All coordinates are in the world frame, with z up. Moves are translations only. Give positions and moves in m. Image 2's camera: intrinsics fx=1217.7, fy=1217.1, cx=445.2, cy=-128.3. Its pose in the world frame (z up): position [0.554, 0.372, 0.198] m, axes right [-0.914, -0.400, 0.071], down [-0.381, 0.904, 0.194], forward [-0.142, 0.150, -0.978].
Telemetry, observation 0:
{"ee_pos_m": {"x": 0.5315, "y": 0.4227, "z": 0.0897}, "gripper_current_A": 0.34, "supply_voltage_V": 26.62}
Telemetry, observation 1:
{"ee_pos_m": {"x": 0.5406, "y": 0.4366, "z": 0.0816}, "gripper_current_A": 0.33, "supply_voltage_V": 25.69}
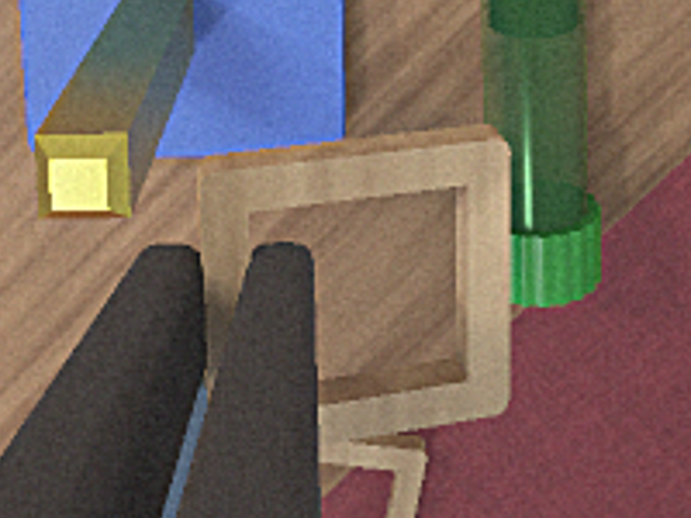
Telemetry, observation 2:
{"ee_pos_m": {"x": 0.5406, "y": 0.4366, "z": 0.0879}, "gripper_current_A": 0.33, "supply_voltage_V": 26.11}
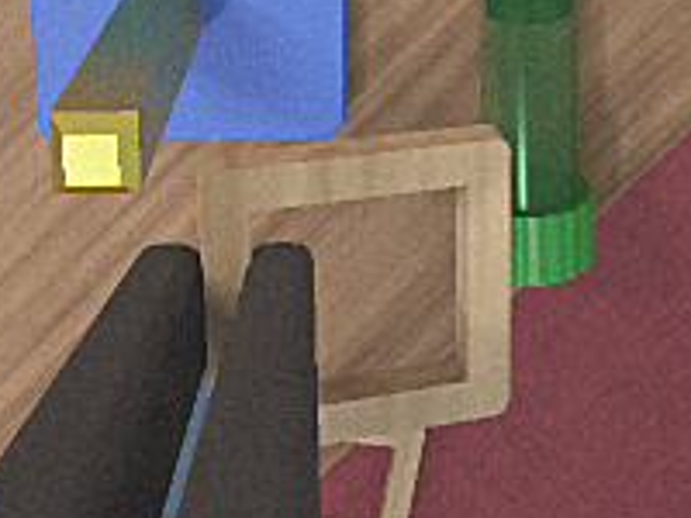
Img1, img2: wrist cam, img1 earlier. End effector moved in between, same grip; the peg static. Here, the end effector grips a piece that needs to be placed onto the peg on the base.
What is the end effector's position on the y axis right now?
0.4366 m
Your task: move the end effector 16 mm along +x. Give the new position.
{"x": 0.5566, "y": 0.4366, "z": 0.0879}
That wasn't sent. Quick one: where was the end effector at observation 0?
{"x": 0.5315, "y": 0.4227, "z": 0.0897}
